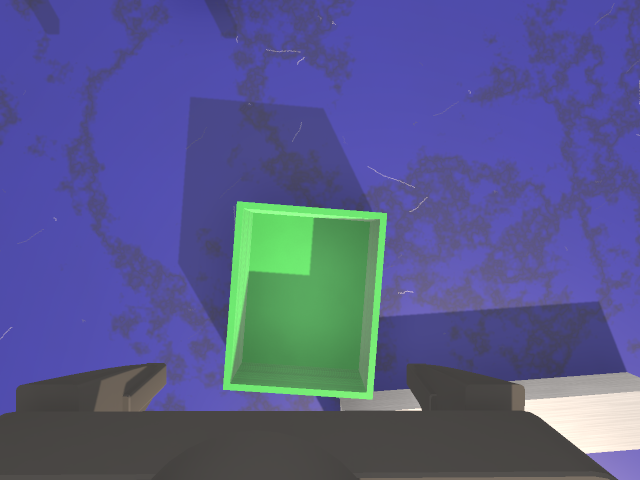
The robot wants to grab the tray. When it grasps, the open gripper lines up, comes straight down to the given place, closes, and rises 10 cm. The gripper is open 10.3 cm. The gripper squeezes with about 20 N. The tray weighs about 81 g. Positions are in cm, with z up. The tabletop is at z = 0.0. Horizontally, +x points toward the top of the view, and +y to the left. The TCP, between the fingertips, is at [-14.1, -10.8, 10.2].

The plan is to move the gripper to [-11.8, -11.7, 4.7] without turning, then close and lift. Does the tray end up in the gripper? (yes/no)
no

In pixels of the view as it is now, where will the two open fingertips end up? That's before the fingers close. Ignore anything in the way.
[221, 298] and [396, 299]
